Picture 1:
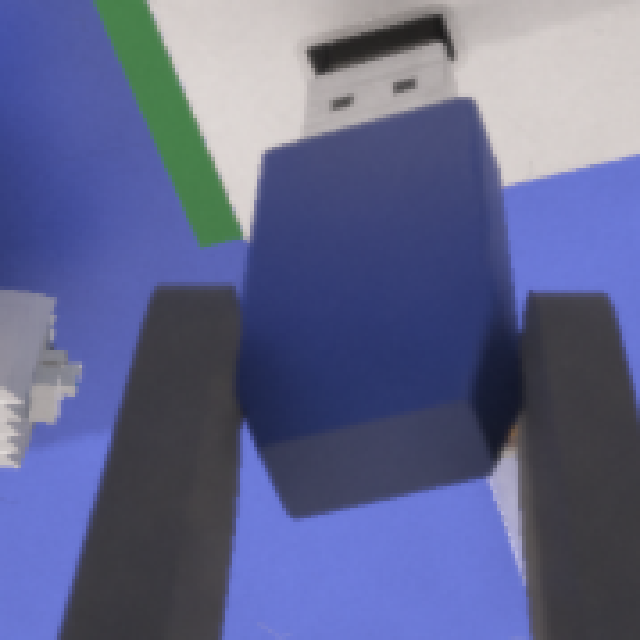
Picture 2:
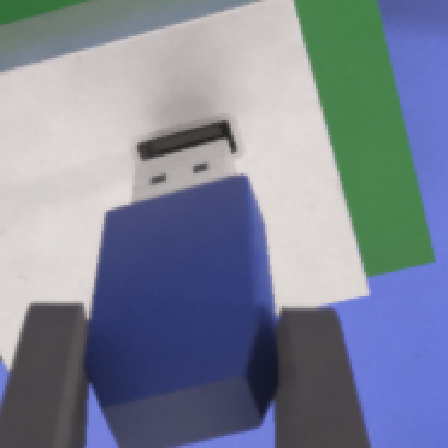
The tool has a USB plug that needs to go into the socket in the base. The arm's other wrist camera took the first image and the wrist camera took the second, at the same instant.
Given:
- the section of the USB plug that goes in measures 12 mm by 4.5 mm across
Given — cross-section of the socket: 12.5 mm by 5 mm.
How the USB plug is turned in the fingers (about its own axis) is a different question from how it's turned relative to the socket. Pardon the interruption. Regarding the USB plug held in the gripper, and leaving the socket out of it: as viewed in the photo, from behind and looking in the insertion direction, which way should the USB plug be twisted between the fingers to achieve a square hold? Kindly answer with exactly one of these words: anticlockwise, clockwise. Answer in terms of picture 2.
clockwise
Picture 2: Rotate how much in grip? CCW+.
-19°
